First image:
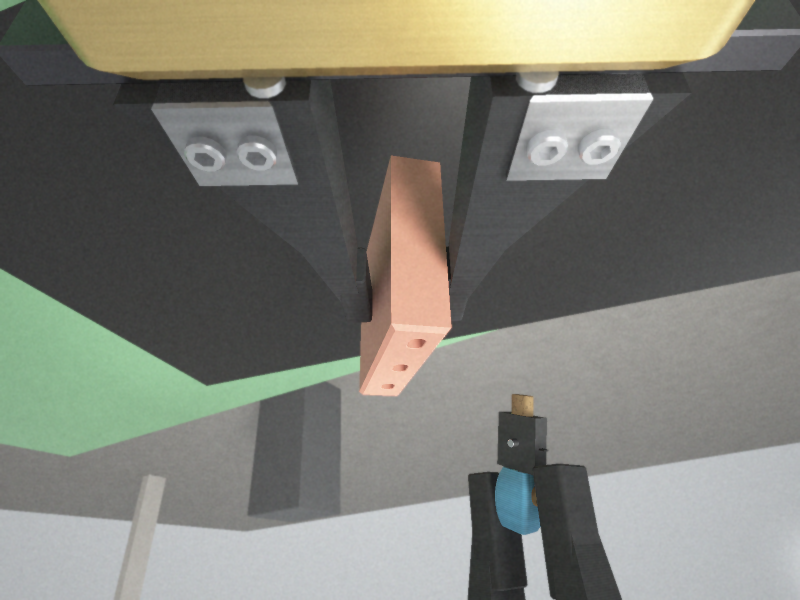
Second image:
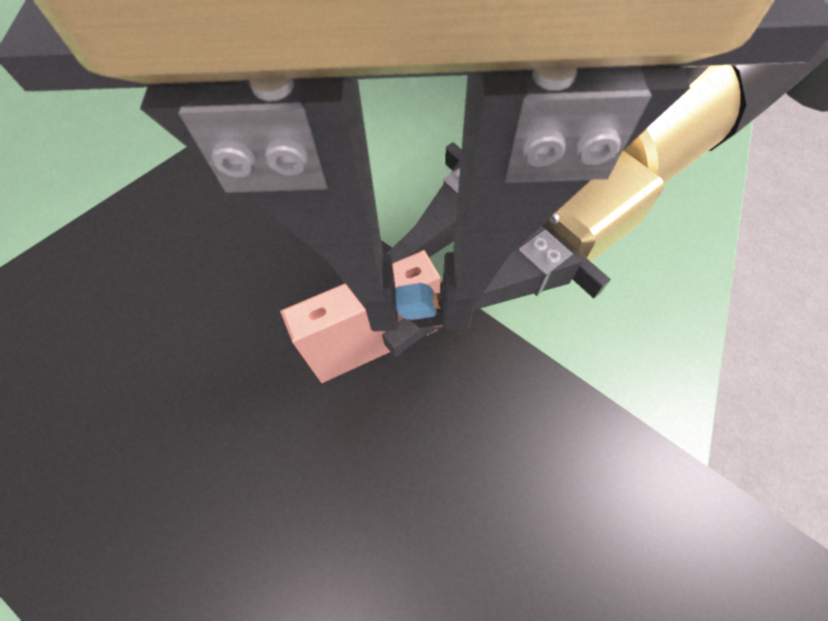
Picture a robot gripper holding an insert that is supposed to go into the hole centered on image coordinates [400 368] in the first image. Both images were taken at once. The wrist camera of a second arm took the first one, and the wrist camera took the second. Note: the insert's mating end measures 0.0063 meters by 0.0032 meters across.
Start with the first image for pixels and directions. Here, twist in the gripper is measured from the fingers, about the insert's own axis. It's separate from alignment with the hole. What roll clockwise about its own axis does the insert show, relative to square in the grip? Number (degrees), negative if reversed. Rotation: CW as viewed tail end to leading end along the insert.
-1

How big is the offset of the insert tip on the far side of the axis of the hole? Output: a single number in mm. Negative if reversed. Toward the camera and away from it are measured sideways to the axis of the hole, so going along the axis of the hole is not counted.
-7.1

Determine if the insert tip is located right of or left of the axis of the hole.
Right

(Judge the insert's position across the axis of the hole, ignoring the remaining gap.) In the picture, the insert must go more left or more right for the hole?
More left

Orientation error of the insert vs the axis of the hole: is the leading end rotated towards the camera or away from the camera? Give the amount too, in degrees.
Towards, 19°

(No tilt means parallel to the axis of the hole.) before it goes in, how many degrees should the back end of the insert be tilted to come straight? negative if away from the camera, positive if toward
+19°

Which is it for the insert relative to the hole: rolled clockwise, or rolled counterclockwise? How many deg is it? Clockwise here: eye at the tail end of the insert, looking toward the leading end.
Clockwise, 25°

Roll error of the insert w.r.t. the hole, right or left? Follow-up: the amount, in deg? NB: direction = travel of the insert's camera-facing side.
Right, 25°

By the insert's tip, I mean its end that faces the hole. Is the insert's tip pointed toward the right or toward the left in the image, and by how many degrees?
Toward the right, 6°

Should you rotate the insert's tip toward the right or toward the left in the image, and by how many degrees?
Toward the left, 6°

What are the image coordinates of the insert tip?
(522, 395)

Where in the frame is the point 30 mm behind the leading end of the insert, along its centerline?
(519, 513)

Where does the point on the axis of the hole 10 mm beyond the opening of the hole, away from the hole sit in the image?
(400, 401)

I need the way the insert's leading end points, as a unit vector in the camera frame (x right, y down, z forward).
[0.06, -0.99, 0.12]

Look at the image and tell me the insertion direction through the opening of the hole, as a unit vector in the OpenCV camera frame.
[-0.01, -0.89, 0.45]

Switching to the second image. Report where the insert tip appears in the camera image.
(439, 322)

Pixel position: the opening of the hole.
(365, 292)

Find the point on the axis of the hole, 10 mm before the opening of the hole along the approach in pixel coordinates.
(362, 280)

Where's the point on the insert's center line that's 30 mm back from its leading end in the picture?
(412, 298)

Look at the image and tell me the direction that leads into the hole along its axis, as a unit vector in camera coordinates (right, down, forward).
[0.03, 0.44, 0.90]

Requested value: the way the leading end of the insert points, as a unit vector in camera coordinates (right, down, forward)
[0.33, 0.27, 0.90]

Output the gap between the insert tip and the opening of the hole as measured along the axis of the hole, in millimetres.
11.4 mm

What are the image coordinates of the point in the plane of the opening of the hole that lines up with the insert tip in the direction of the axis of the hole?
(439, 335)

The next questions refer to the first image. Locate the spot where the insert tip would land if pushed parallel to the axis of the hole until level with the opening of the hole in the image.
(516, 354)

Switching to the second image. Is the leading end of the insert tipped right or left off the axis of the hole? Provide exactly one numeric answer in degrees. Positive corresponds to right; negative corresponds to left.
+19

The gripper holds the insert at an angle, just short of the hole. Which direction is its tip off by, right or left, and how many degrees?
Right, 19 degrees
